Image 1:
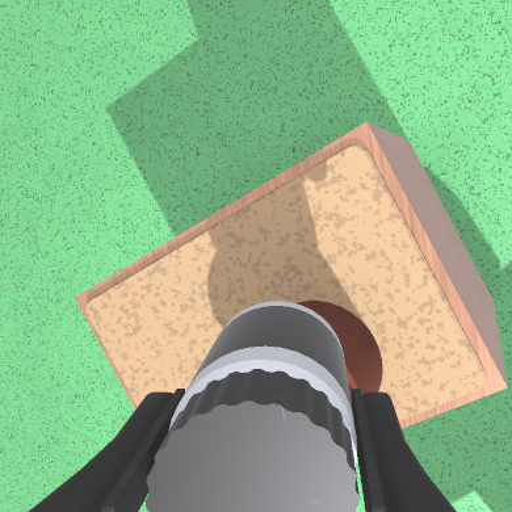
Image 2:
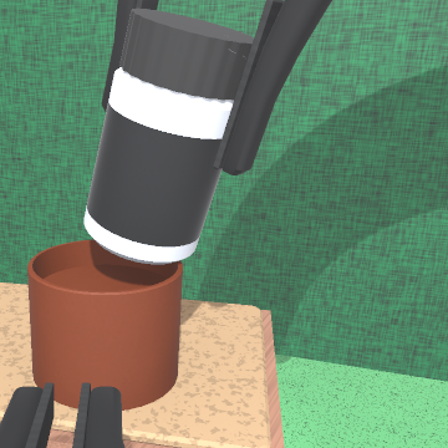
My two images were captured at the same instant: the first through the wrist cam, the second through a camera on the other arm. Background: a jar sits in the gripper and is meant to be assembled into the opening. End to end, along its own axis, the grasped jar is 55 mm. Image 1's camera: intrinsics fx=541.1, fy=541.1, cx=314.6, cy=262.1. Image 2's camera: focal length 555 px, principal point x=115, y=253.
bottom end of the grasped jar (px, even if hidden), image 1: x=278, y=362
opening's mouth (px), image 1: x=283, y=407
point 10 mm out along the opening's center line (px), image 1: x=269, y=425
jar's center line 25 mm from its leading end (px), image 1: x=270, y=407
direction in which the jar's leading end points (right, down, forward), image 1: [0.00, -0.17, 0.99]
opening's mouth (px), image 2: x=105, y=262
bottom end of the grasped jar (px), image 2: x=138, y=237
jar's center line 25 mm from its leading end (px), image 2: x=161, y=151
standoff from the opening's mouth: 3.9 mm
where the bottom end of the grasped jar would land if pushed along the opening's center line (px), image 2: x=138, y=250
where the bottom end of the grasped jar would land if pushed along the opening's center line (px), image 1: x=284, y=357
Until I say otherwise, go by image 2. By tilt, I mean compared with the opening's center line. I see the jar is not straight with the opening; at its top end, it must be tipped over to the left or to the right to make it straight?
It must be tipped to the left.
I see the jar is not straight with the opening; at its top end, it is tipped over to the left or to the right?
It is tipped to the right.
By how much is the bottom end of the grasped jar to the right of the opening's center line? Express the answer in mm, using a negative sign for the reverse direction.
8.8
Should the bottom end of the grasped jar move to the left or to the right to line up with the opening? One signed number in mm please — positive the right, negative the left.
-8.8
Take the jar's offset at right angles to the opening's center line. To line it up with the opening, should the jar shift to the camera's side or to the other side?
the camera's side
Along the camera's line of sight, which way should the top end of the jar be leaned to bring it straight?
Away from the camera
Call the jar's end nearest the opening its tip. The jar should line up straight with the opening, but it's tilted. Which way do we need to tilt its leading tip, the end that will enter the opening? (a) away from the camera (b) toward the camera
b
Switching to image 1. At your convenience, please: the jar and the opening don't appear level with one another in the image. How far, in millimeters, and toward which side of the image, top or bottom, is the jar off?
Toward the top, 13.1 mm
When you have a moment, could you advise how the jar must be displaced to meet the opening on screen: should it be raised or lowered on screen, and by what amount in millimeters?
Lowered, 13.1 mm
